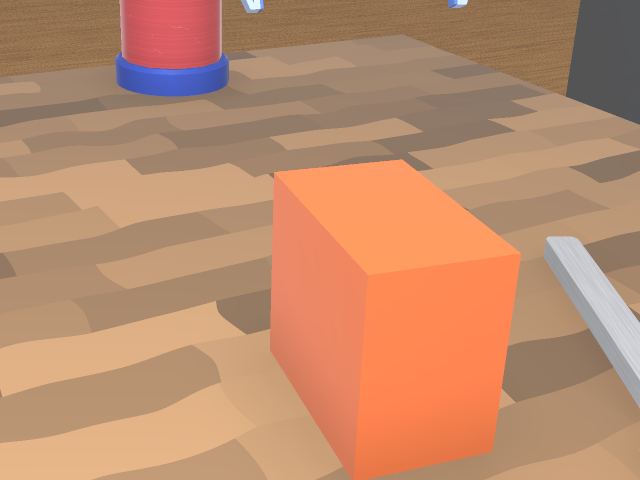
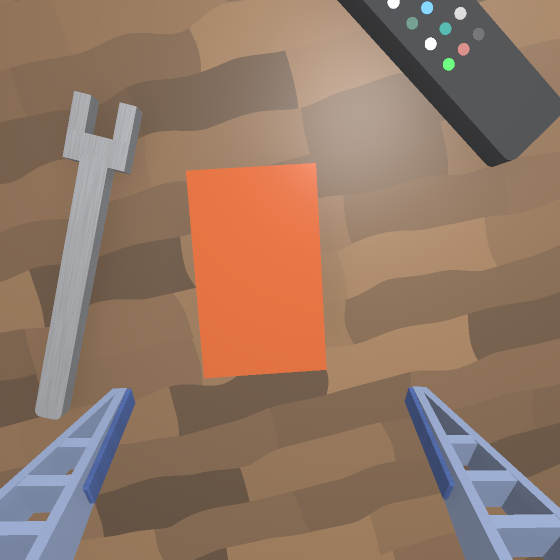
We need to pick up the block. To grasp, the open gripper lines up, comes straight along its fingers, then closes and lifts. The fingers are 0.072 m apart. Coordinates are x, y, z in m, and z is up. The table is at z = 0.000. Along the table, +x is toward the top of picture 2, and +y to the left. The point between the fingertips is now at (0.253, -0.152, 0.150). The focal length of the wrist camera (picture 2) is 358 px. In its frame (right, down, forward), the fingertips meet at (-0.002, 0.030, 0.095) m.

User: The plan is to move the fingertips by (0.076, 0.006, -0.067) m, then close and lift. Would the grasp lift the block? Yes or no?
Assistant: No

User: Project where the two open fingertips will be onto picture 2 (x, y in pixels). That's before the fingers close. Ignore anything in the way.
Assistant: (172, 157) and (341, 159)

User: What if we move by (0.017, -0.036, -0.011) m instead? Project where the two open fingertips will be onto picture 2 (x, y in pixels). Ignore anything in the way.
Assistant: (269, 321) and (513, 321)

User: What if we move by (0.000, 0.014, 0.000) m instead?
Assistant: (78, 396) and (352, 394)

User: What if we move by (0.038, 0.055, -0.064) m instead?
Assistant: (56, 248) and (226, 249)

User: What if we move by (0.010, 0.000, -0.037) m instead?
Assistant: (171, 325) and (369, 325)

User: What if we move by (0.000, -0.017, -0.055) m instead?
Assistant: (225, 339) and (397, 338)

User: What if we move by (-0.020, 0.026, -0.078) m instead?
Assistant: (142, 367) and (291, 366)
